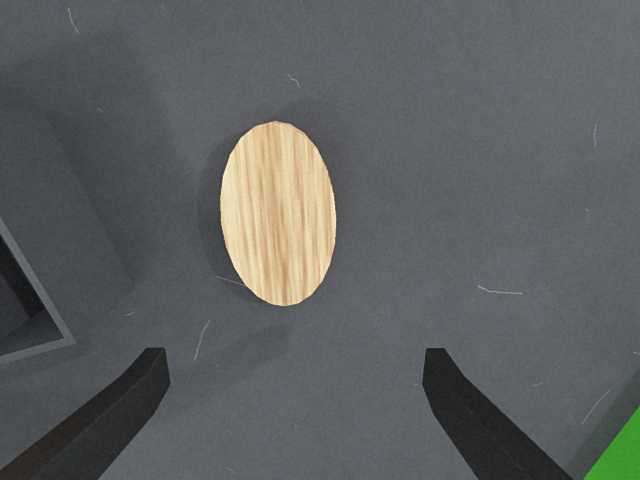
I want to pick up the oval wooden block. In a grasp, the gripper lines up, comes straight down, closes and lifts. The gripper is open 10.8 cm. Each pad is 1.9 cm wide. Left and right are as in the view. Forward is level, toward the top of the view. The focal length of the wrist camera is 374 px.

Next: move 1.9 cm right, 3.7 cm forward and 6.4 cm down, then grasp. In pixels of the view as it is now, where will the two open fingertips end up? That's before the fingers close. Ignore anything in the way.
[238, 235] and [433, 235]

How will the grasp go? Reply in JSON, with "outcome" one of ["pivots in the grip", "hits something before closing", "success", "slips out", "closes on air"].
{"outcome": "hits something before closing"}
